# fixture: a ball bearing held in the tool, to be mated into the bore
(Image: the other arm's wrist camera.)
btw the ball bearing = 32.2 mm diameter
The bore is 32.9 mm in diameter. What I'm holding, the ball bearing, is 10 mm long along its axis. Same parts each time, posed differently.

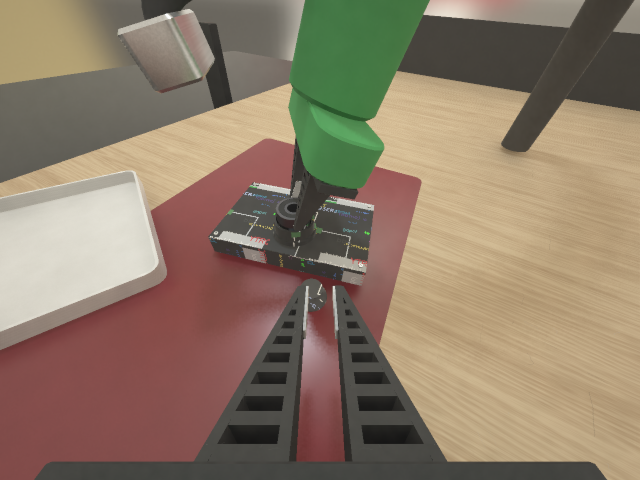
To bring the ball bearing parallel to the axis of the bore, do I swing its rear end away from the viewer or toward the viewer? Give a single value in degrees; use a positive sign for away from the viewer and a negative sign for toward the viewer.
0.0
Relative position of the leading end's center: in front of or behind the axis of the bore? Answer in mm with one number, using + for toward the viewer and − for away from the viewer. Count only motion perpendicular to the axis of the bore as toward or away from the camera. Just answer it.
0.0
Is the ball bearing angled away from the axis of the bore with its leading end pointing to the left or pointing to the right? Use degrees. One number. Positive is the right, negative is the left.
0.0
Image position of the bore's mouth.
[294, 218]

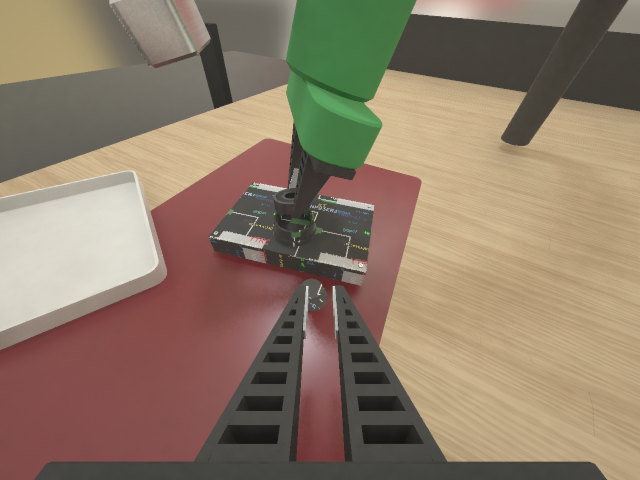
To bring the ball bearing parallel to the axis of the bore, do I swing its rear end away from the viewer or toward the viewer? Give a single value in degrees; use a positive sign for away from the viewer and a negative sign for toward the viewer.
-10.9
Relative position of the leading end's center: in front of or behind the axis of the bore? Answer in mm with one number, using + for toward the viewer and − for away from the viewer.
-5.8
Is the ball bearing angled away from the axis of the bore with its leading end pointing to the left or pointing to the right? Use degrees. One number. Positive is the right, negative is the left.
3.5
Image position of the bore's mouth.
[294, 218]

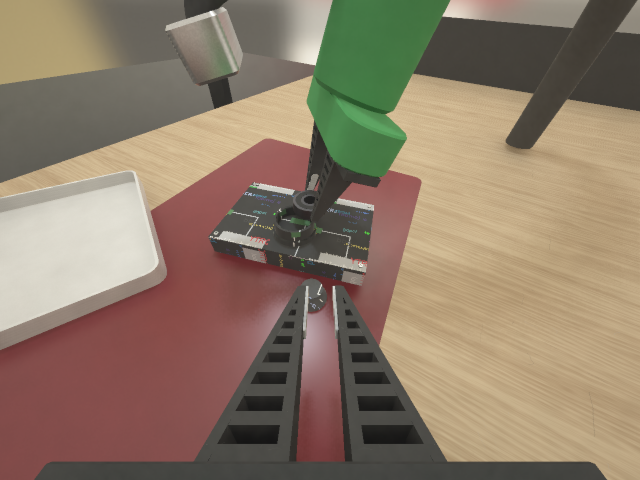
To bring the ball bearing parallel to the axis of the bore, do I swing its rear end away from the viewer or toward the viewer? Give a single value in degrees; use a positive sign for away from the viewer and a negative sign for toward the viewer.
0.0
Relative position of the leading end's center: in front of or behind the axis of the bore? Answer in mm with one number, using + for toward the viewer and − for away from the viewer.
-10.3
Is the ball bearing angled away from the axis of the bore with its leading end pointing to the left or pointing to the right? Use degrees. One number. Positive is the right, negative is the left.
0.0
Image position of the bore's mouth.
[294, 218]

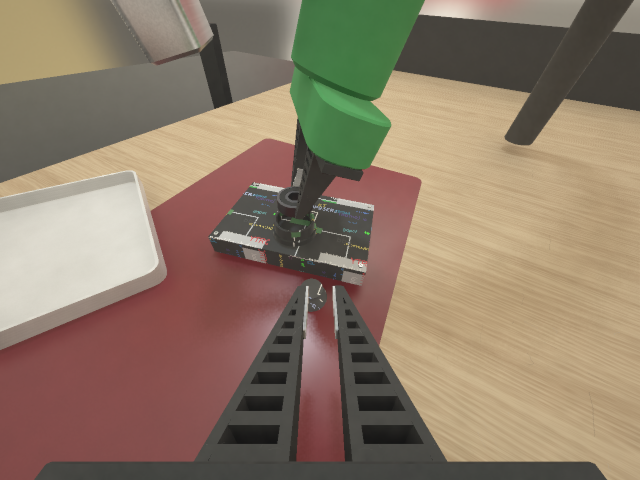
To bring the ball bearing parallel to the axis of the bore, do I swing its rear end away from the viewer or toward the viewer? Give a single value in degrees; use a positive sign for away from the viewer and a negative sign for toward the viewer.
-0.4
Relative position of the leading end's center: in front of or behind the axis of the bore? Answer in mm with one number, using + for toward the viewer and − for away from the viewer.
-3.1
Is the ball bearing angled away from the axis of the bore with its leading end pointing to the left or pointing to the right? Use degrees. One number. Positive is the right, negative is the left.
0.1
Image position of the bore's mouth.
[294, 218]
